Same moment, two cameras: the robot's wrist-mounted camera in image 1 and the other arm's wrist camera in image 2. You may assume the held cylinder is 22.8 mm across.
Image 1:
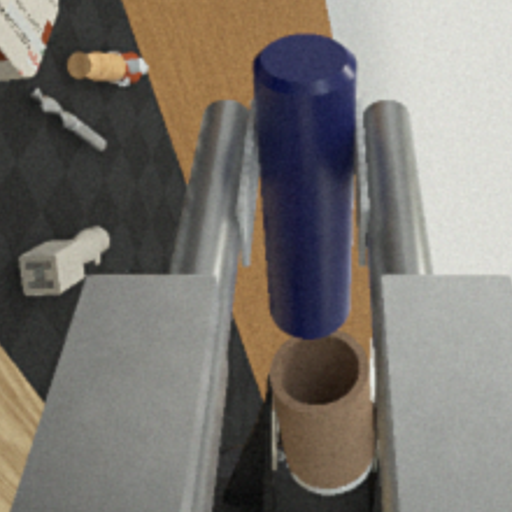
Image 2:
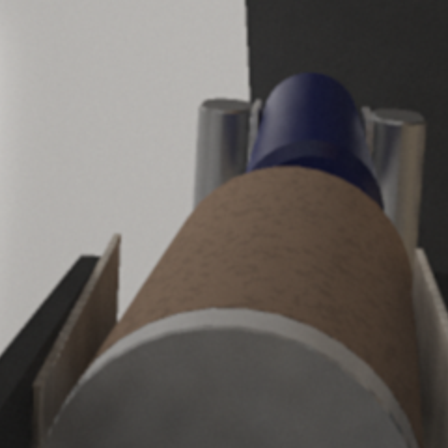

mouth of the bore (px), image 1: (319, 368)
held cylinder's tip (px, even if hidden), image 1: (309, 309)
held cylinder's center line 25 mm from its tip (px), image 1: (308, 249)
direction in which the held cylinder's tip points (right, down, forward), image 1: [0.00, 0.80, 0.60]
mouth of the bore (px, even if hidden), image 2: (289, 286)
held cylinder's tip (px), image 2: (310, 216)
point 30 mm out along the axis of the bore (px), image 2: (310, 209)
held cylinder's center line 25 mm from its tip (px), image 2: (310, 177)
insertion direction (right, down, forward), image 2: [-0.08, 0.12, -0.99]
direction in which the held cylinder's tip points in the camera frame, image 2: [0.00, 0.07, -1.00]
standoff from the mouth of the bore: 0.027 m
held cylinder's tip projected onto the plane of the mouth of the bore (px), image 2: (291, 289)
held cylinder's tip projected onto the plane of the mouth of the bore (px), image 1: (318, 369)
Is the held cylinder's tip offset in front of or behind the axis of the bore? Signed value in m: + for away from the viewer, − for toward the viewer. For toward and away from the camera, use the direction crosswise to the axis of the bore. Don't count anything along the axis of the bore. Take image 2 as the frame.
0.000
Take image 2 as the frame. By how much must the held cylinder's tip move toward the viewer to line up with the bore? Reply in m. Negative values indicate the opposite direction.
0.000
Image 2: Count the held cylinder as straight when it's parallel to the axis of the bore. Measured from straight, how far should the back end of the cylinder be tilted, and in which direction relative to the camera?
3.7°, toward the camera
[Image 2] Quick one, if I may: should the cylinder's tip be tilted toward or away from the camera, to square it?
Away
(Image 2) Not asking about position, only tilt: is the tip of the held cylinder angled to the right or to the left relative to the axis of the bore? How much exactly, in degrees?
4.1° right
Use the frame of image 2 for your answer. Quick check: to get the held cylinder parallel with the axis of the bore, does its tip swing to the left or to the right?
left
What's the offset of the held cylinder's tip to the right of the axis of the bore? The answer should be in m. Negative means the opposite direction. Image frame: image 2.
0.000
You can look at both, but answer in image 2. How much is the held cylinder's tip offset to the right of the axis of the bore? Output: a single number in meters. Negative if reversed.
0.000
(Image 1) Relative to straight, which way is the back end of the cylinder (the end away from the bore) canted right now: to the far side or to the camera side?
Camera side
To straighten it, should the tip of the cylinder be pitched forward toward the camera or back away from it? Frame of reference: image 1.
The tip should be pitched forward toward the camera.
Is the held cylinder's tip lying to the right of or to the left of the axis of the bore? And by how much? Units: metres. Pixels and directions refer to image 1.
0.000 m
